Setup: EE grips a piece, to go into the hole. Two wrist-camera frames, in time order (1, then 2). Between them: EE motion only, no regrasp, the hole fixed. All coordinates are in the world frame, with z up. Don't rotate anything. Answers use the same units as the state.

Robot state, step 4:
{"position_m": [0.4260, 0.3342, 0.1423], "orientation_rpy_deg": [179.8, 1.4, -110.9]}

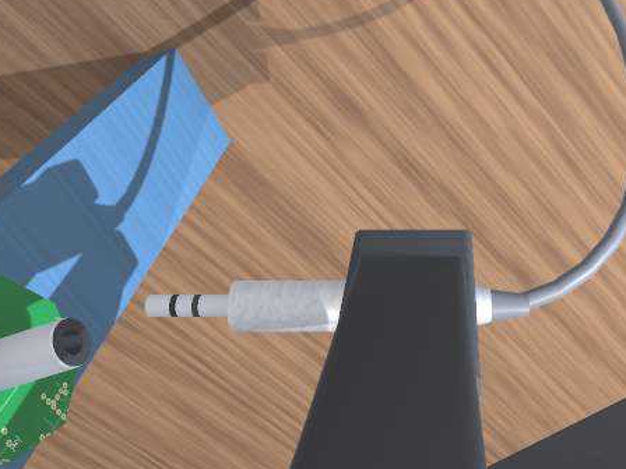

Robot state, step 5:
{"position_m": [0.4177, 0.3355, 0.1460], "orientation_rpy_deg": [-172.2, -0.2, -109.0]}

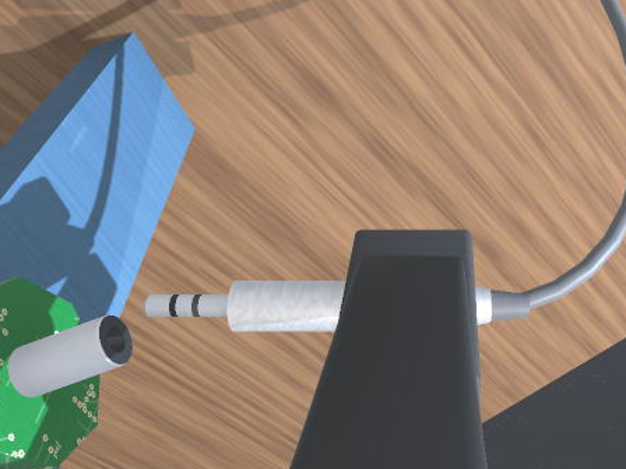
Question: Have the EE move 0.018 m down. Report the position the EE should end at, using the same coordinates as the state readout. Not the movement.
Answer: [0.4177, 0.3355, 0.1280]
